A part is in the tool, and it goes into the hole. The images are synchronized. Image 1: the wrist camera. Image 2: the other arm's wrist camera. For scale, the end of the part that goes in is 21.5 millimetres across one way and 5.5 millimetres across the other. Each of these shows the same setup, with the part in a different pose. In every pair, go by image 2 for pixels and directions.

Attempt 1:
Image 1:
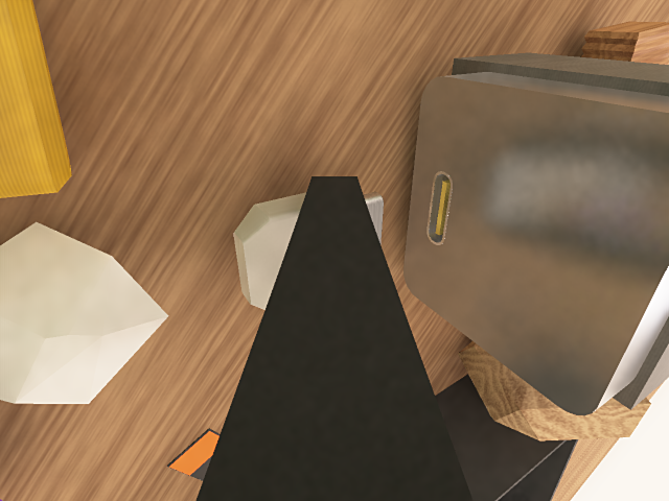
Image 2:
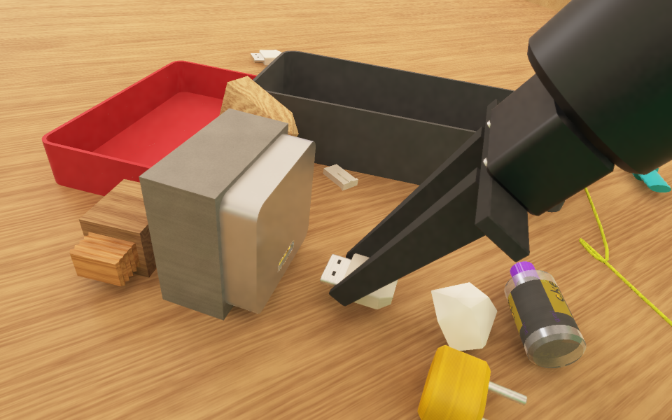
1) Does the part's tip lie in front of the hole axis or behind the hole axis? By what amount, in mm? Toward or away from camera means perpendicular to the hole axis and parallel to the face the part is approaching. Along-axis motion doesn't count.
0.0 mm
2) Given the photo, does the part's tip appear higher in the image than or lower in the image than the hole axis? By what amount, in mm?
0.0 mm
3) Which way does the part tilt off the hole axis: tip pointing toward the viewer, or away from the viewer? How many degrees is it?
0°
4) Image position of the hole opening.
(286, 255)
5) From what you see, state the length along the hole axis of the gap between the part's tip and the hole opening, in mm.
23.5 mm

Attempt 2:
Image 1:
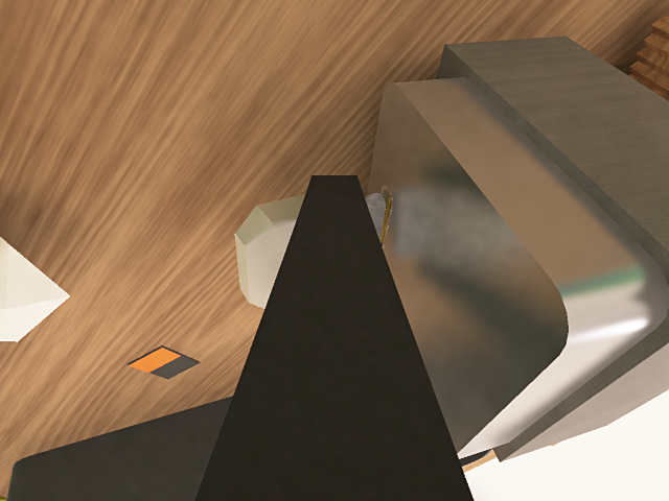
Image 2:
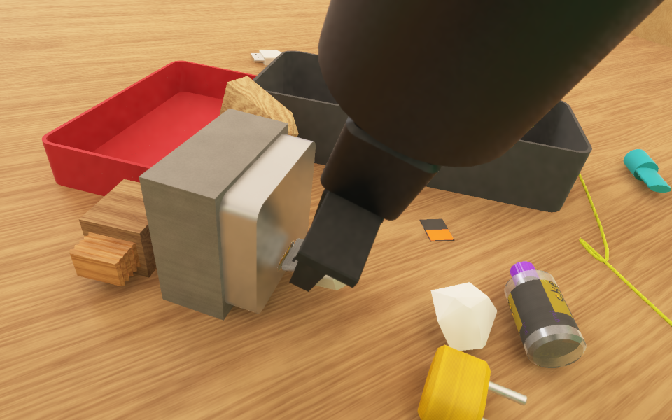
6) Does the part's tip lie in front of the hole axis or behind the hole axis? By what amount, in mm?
In front, 1.7 mm
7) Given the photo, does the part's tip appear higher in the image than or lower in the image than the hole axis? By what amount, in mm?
Higher, 1.6 mm
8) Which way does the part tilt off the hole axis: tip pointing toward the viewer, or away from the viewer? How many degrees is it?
Away, 14°
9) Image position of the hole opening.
(286, 255)
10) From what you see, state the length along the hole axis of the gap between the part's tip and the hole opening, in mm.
2.7 mm

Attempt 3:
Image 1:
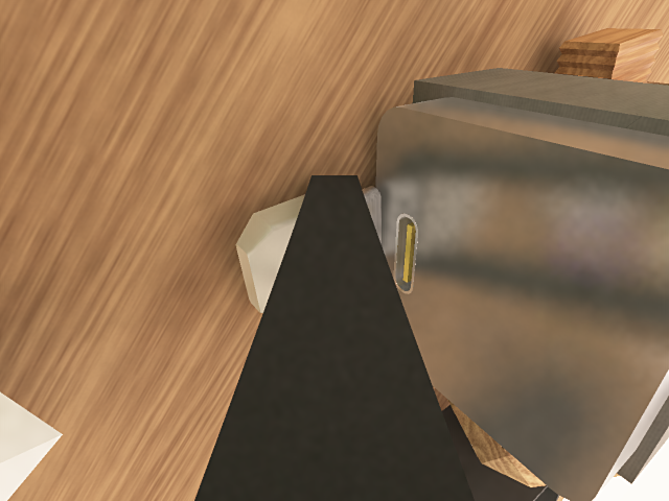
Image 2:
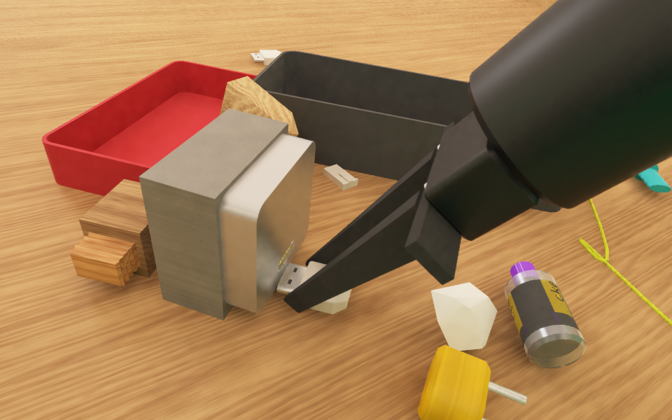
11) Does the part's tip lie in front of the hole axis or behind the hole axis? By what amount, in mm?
Behind, 4.7 mm
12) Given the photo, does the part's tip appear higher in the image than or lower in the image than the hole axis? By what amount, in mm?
Lower, 11.6 mm
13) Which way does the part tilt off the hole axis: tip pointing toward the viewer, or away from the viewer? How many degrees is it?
Toward, 2°
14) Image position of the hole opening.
(286, 255)
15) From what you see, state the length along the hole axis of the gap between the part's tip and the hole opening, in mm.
0.8 mm

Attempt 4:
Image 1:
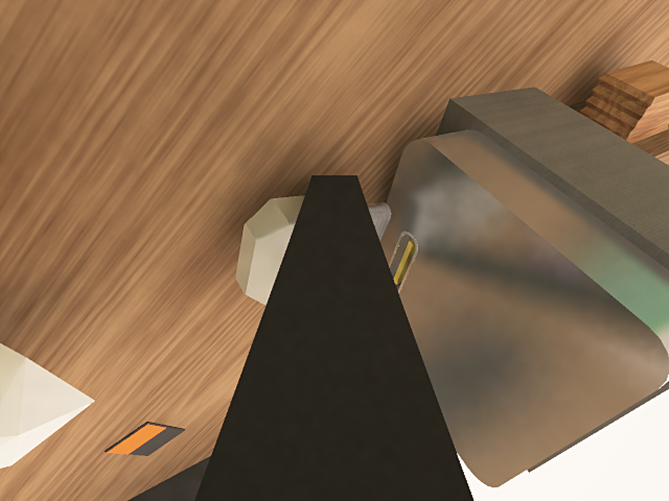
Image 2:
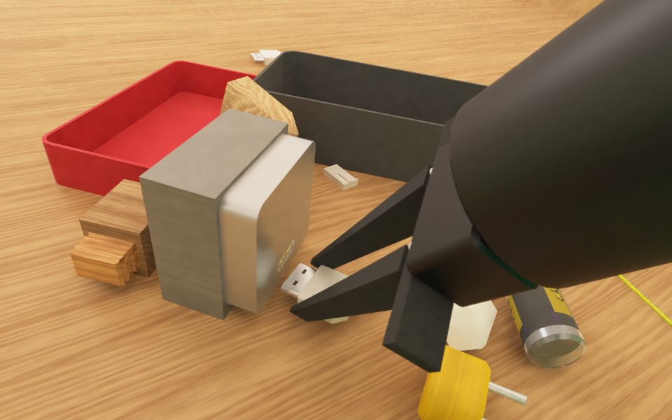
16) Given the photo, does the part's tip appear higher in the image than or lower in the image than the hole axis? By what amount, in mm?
Lower, 10.1 mm
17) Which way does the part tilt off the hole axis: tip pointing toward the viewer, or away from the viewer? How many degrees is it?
Away, 6°
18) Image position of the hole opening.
(286, 255)
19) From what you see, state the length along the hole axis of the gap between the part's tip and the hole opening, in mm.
6.1 mm

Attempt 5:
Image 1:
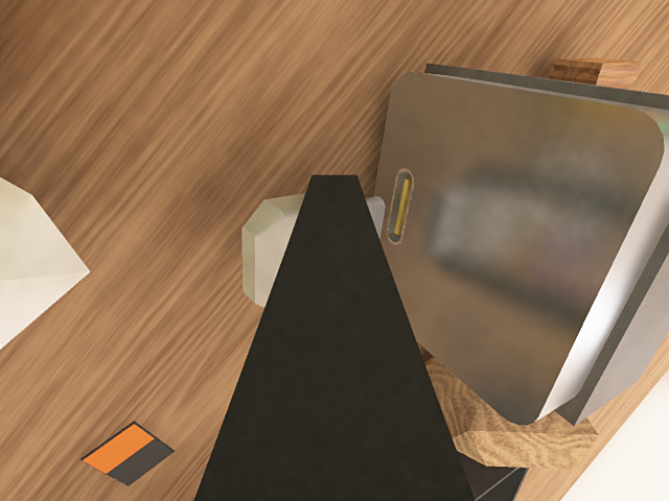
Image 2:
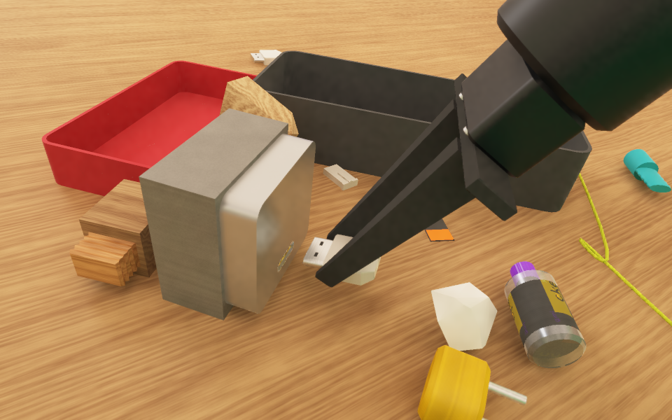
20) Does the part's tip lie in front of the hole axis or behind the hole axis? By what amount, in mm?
Behind, 0.5 mm
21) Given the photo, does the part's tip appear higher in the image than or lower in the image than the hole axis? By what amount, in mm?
Higher, 6.3 mm
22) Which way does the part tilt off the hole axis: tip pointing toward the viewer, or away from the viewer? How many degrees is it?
Away, 3°
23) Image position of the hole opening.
(286, 255)
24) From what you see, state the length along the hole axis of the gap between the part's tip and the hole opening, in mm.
11.5 mm
